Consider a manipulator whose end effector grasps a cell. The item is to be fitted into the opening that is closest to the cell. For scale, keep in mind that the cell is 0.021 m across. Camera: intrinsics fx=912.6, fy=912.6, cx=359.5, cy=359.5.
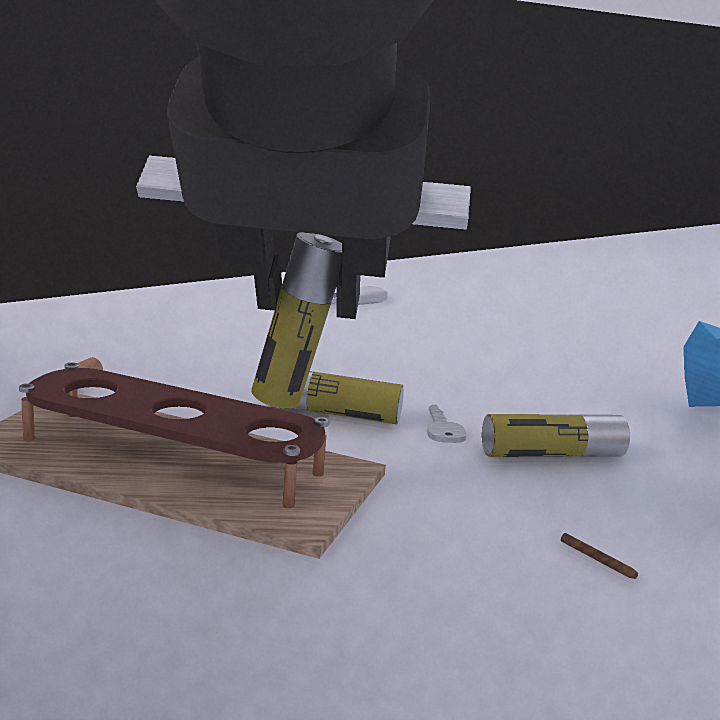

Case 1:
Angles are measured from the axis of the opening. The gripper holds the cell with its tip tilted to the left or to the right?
The tip is tilted to the left.
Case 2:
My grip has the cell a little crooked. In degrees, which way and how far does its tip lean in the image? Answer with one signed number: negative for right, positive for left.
13°
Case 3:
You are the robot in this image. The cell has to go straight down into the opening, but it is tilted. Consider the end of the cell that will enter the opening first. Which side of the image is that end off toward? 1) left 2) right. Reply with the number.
1
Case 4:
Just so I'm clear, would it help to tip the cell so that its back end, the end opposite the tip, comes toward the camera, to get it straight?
No
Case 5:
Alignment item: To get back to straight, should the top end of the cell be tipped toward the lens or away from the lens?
The top end should be tipped 2° away from the lens.
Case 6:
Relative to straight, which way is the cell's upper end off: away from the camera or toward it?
Its upper end is off toward the camera.
